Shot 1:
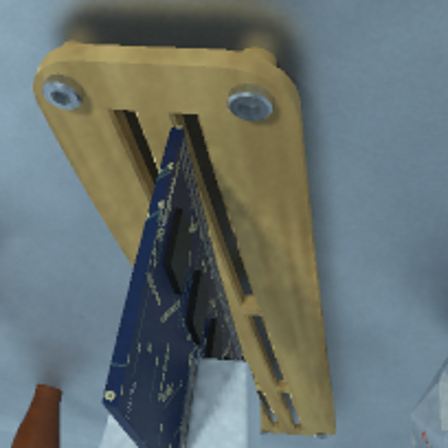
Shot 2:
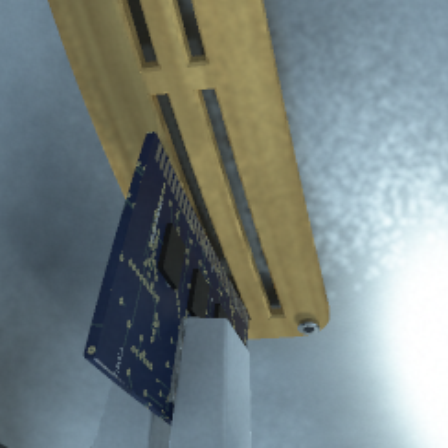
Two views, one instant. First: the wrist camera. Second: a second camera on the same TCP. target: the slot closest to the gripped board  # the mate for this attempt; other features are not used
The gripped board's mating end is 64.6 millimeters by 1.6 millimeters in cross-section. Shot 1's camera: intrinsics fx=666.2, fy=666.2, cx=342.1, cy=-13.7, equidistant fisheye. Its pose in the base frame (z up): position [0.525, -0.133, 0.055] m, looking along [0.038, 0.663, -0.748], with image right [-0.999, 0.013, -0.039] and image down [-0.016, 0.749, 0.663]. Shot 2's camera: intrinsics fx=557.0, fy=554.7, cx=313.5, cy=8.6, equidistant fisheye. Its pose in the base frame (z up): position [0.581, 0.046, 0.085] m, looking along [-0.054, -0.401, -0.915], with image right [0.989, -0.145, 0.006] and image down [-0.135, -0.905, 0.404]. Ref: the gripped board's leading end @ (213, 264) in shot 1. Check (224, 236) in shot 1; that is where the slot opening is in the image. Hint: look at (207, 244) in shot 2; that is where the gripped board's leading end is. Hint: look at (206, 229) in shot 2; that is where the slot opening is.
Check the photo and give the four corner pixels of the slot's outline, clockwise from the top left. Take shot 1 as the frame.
(173, 115), (196, 116), (257, 307), (242, 306)
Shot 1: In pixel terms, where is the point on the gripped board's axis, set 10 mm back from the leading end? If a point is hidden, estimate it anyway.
(205, 316)
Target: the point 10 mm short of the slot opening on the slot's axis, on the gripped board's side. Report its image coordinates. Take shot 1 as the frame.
(215, 290)
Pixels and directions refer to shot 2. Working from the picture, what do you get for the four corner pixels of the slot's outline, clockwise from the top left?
(150, 96), (166, 95), (248, 318), (236, 318)
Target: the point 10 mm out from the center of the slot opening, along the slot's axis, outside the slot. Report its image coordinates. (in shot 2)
(198, 265)
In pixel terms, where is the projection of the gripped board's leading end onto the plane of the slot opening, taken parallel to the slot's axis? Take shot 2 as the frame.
(210, 226)
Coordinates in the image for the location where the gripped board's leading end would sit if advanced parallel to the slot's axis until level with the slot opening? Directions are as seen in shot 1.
(217, 237)
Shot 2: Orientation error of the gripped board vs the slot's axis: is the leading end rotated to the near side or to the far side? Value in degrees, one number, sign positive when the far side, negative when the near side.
-9
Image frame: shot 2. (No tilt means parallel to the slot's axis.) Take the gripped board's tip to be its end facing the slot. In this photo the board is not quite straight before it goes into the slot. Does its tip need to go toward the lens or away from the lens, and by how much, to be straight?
Away from the lens, 9°
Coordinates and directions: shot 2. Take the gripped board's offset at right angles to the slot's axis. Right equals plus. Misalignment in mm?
1 mm
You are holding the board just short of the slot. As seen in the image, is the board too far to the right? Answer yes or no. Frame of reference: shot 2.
Yes
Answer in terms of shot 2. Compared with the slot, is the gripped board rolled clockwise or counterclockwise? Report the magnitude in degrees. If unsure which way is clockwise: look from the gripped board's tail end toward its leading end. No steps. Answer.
0°
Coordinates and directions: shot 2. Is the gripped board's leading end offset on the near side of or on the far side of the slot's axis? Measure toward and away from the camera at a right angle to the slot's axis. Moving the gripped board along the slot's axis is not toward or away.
Near side
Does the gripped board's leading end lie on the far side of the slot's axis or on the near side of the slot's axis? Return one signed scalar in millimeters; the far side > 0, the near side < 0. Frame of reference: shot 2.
-1
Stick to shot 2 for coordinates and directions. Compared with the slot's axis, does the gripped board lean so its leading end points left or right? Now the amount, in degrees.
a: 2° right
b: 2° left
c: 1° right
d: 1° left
b
